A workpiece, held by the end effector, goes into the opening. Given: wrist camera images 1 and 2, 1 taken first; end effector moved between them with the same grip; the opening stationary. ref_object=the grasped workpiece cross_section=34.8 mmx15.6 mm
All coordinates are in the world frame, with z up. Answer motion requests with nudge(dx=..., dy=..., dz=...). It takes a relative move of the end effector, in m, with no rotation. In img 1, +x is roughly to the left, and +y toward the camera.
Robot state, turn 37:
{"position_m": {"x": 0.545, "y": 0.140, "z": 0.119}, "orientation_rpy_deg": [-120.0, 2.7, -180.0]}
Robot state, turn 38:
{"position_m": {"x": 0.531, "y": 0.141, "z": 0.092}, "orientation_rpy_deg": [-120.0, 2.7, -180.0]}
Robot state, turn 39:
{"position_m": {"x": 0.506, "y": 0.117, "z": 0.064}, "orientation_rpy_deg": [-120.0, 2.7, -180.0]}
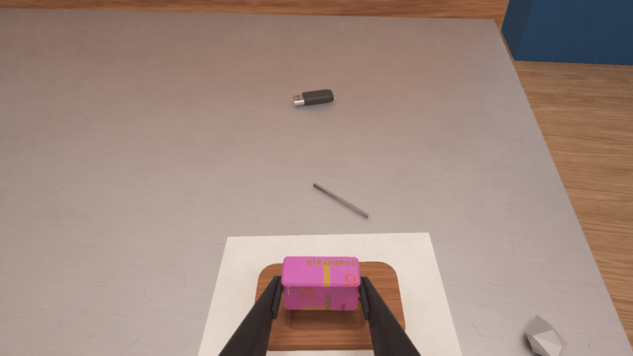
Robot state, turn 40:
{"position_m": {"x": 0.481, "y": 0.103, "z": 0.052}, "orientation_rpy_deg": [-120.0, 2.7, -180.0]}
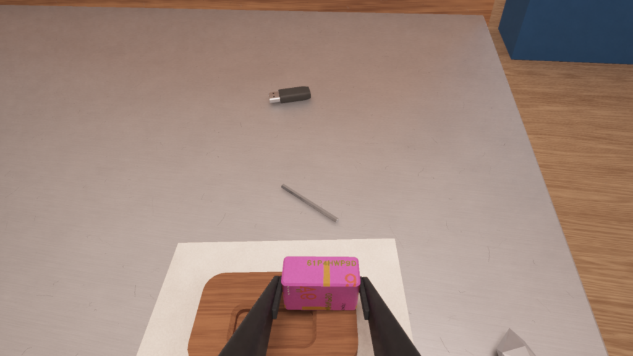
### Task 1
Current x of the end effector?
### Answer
0.481 m
